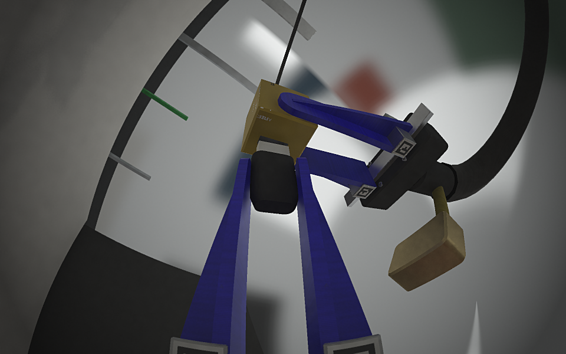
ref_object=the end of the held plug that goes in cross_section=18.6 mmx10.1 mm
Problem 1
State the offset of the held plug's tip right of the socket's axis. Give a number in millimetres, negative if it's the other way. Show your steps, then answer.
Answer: Leading end at [271, 149], socket at [271, 145]
Gap along the axis ≈ 5.8 mm
Pushed straight in, it lands at [271, 143]
Its miss has a component of 0.0 px left
Scale that way ≈ 1.57 px/mm
Offset = 0.0 / 1.57 = 0.0 mm
Answer: 0.0
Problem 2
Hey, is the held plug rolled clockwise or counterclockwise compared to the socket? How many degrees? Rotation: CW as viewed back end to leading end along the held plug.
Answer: Counterclockwise, 4 degrees
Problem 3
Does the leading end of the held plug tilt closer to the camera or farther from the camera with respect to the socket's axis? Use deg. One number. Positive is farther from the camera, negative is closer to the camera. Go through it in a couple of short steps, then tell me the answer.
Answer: Leading end at [271, 149]
30 mm back along its center line: [274, 188]
If it were straight, that would be at [272, 185]
The difference has a component of 3.1 px farther from the camera
At about 1.27 px/mm, that's 3.1 / 1.27 = 2.4 mm
Its back end leans asin(2.4 / 30) = 5° that way, so its leading end points closer to the camera
Answer: -5
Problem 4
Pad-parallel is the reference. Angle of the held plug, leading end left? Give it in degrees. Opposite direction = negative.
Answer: 3
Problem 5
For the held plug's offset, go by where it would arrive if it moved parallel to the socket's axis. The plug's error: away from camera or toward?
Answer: Toward the camera.
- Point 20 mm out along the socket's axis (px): [271, 167]
